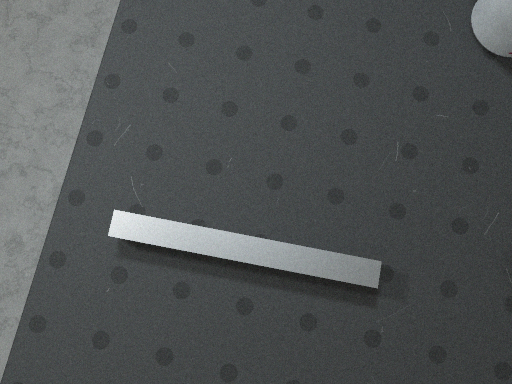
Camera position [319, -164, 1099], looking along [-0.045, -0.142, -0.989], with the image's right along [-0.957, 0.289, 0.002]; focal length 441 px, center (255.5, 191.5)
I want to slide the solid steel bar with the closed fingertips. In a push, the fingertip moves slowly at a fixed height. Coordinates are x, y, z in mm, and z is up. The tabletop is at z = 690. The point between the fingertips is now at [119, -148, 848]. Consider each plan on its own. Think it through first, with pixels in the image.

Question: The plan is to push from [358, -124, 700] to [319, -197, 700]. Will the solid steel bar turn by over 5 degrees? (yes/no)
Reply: Center of mass: [244, 248]
Path: [226, 315] to [244, 222]
Looking along the push, its line passes 5 mm left of the center of mass.
Pushing on the left turns it clockwise.
Answer: yes

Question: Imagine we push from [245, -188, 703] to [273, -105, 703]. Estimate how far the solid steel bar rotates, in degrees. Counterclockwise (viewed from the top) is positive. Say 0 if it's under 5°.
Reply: Center of mass: [244, 248]
Path: [326, 208] to [325, 308]
Looking along the push, its line passes 72 mm left of the center of mass.
Pushing on the left turns it clockwise.
Answer: -22

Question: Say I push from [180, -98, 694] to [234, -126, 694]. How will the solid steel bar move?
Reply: Center of mass: [244, 248]
Path: [425, 284] to [358, 271]
The line of the push goes through the center of mass.
That leaves almost no lever to turn it.
Answer: It slides along with almost no turn.
